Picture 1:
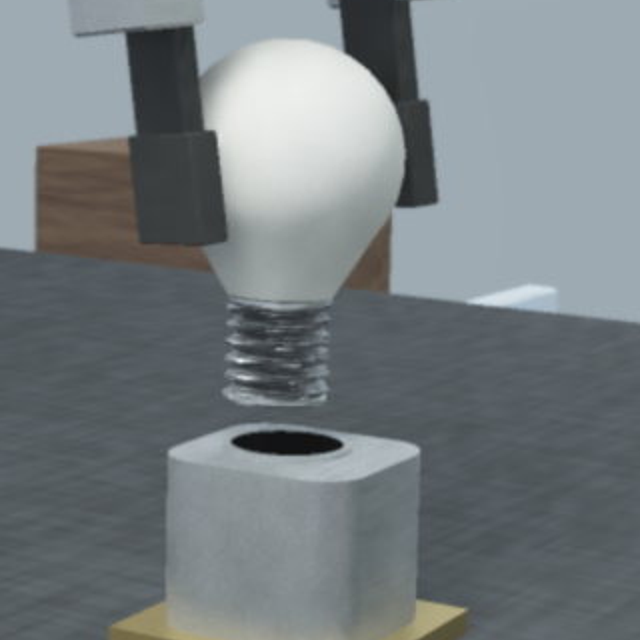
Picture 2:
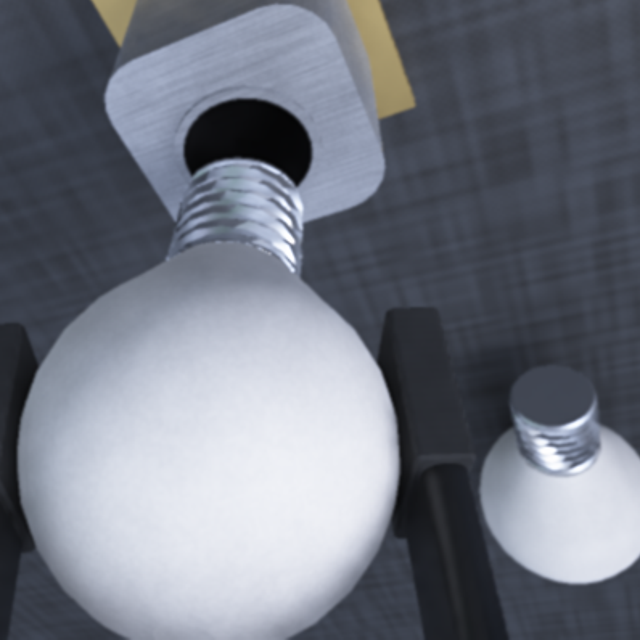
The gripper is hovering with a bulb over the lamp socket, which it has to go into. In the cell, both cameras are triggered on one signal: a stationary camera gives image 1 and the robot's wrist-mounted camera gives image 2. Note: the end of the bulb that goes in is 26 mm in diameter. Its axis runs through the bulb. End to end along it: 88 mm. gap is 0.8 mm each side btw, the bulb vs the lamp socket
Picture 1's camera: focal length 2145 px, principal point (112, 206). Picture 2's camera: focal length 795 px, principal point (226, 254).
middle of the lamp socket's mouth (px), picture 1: (287, 442)
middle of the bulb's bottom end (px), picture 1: (275, 399)
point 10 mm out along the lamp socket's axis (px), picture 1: (288, 402)
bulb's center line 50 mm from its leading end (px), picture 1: (284, 195)
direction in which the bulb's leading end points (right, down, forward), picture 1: [-0.04, 1.00, 0.09]
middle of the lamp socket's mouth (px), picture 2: (247, 154)
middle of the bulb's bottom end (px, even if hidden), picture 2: (241, 205)
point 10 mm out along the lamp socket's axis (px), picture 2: (245, 182)
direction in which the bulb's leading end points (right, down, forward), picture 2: [0.10, -0.67, 0.73]
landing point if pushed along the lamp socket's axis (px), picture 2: (244, 178)
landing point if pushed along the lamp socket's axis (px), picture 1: (274, 437)
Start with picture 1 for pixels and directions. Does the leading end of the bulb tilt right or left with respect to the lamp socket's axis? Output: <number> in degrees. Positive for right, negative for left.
-1
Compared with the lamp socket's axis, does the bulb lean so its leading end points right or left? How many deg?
left, 1 degree
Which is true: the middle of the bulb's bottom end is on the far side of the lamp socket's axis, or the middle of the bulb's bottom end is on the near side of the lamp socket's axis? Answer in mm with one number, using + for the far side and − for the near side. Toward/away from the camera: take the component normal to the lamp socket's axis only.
5.5
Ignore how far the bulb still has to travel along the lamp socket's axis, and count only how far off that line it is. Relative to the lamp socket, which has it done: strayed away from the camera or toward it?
away
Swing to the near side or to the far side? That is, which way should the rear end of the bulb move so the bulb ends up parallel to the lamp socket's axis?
near side
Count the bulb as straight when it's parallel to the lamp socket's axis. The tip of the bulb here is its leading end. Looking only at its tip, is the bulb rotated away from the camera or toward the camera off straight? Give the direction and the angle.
Toward the camera, 2°
